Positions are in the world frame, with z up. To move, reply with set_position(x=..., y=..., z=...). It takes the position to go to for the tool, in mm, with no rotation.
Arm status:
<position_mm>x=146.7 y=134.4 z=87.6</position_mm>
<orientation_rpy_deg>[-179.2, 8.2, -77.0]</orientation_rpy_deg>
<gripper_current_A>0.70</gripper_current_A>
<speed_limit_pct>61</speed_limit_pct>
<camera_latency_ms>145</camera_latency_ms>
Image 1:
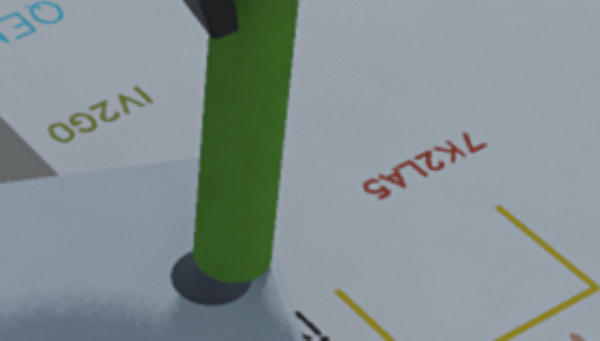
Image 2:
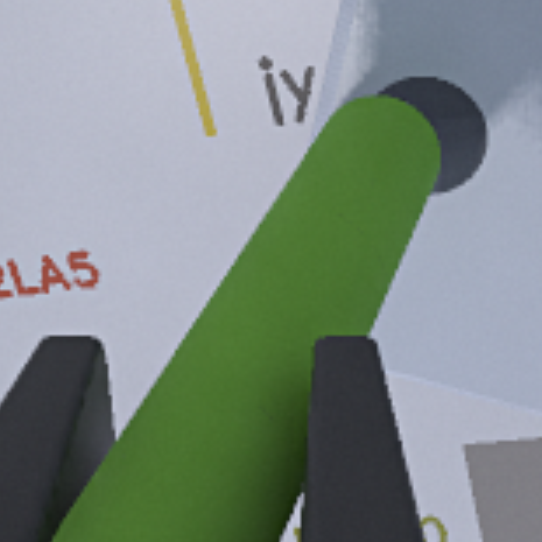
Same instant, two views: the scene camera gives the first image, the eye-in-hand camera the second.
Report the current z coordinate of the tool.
87.6 mm
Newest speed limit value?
61%
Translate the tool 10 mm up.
set_position(x=146.7, y=134.4, z=97.6)
